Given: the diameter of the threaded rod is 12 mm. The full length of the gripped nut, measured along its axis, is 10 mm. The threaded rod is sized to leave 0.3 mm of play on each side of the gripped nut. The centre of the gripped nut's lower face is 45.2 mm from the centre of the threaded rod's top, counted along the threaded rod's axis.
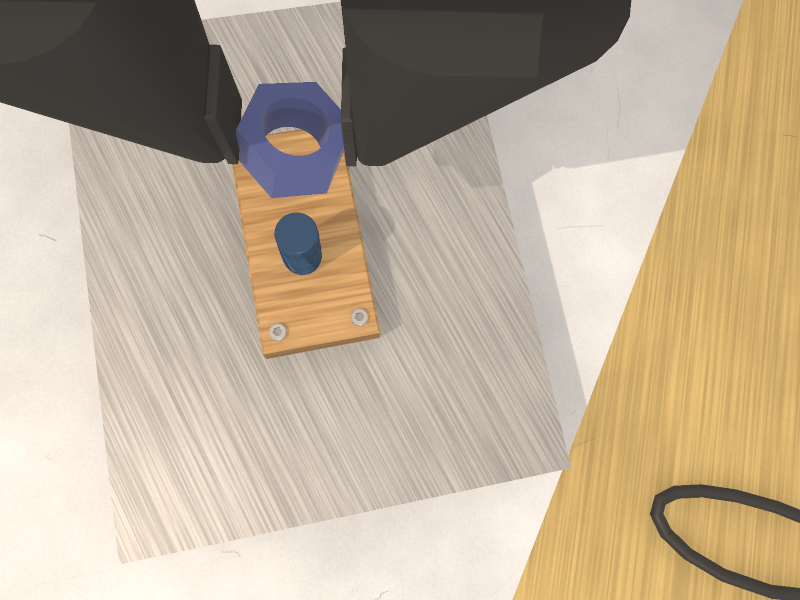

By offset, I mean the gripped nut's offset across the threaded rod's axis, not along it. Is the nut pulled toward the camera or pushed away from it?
pushed

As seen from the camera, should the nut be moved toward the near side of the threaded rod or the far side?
near

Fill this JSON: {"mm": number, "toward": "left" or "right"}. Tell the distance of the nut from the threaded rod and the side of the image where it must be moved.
{"mm": 3.0, "toward": "left"}

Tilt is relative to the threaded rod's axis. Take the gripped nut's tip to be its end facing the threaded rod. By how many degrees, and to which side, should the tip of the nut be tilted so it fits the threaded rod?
11° to the right

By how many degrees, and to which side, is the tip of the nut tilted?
11° to the left
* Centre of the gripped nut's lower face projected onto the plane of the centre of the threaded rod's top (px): (305, 223)
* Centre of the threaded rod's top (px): (296, 232)
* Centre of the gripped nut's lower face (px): (291, 153)

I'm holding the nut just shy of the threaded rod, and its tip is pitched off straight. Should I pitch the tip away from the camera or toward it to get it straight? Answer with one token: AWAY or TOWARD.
AWAY

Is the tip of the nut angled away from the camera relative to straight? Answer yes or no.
no
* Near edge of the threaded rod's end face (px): (300, 252)
